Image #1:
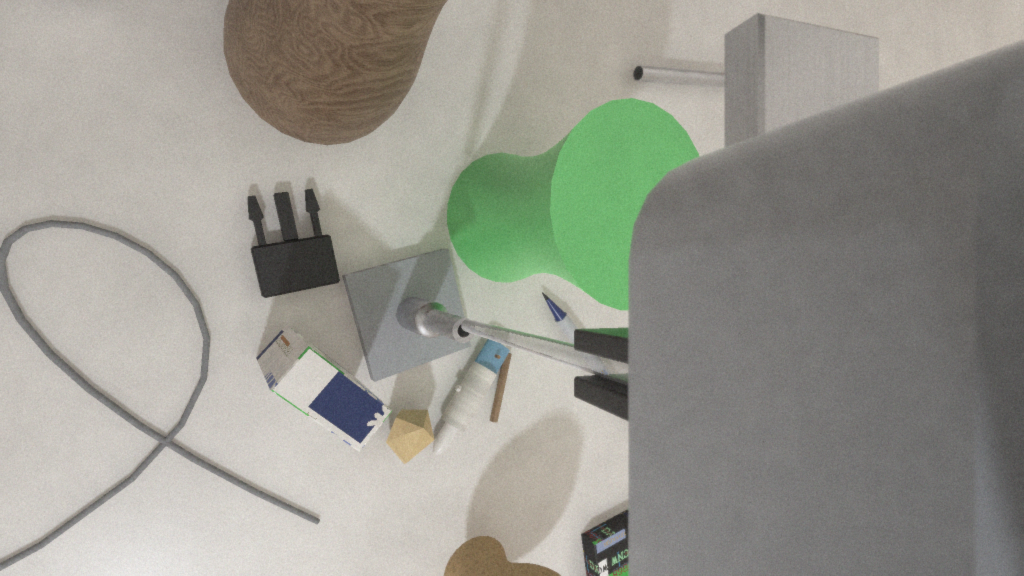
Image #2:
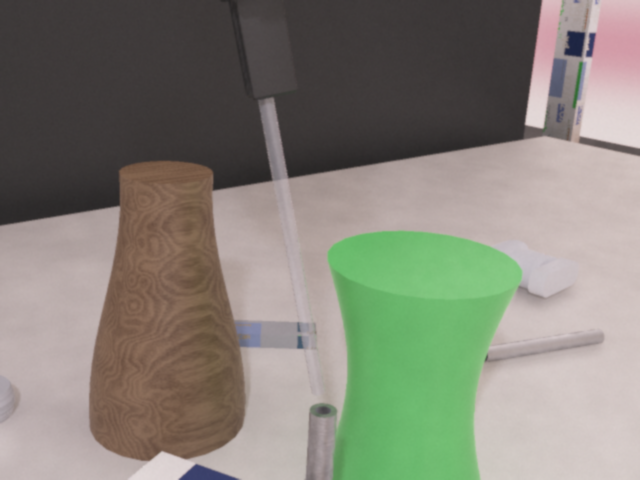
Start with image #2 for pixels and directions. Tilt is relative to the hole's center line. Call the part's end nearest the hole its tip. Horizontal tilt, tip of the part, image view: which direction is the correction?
Left
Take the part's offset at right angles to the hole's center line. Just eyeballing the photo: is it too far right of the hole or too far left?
It's too far left.
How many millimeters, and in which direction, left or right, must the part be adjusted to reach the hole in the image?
2.1 mm, right
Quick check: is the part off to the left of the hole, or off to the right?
It's off to the left.
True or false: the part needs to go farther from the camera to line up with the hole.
False
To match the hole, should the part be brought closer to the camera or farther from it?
Closer
